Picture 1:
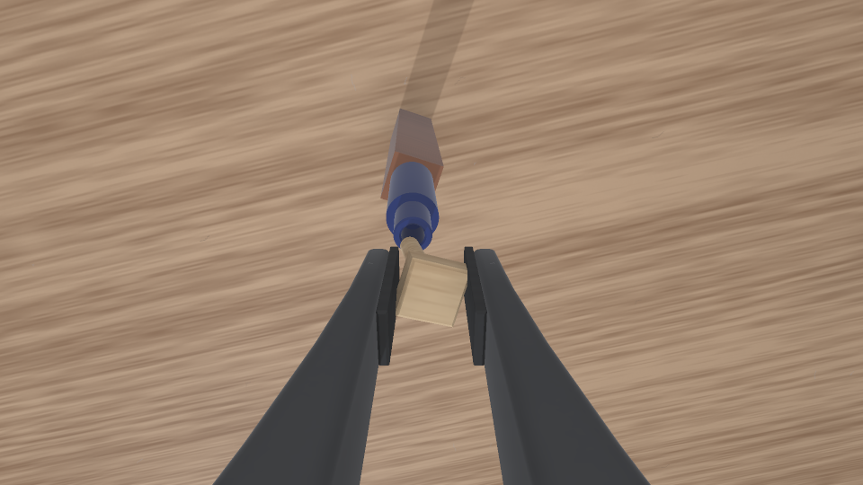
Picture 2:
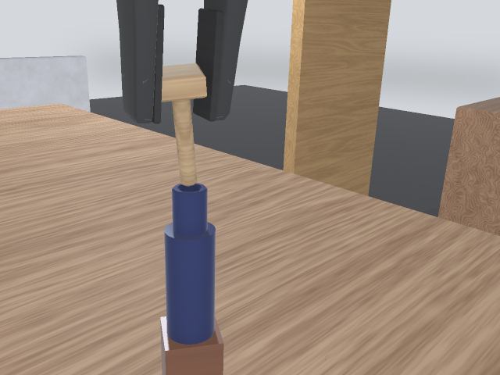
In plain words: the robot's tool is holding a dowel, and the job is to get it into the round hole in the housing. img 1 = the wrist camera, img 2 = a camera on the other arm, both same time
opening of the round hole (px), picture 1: (412, 235)
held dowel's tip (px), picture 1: (409, 245)
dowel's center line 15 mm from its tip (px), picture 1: (421, 269)
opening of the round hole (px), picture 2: (189, 187)
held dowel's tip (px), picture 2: (189, 182)
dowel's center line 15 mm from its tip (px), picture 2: (183, 124)
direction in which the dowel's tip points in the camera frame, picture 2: [0.02, 0.87, 0.49]
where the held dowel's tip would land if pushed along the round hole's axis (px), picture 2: (189, 184)
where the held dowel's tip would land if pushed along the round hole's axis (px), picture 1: (409, 244)

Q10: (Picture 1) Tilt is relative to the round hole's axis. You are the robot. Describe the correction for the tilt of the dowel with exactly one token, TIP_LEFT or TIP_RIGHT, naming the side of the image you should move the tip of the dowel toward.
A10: TIP_RIGHT

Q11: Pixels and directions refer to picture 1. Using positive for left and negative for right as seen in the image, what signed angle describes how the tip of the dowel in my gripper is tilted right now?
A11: 8°

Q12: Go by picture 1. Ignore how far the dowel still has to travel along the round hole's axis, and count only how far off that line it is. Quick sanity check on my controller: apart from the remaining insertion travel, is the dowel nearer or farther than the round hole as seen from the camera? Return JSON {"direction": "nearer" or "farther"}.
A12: {"direction": "farther"}

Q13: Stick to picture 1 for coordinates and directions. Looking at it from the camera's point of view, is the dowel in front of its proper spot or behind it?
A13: behind

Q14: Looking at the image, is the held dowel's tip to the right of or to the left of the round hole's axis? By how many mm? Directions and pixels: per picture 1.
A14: 0.8 mm left

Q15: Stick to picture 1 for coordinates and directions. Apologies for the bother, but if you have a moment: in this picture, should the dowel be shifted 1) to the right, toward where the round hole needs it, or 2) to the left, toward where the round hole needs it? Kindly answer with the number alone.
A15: 1

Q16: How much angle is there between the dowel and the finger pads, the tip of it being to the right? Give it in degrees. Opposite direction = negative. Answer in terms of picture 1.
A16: -11

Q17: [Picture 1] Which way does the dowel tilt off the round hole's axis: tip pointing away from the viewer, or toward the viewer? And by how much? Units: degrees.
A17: 7° away

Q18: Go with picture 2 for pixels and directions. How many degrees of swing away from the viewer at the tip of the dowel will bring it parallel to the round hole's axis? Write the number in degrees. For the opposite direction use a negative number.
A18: -10
